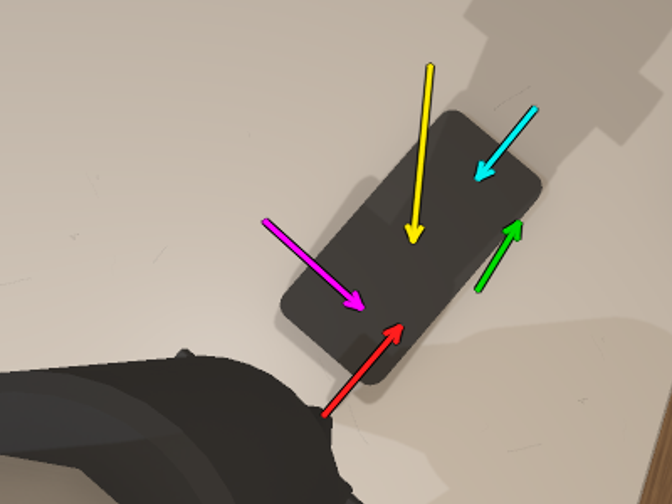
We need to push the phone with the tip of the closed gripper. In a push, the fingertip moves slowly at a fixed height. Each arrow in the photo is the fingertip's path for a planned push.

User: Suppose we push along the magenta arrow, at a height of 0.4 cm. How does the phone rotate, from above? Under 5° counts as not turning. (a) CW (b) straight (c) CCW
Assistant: c
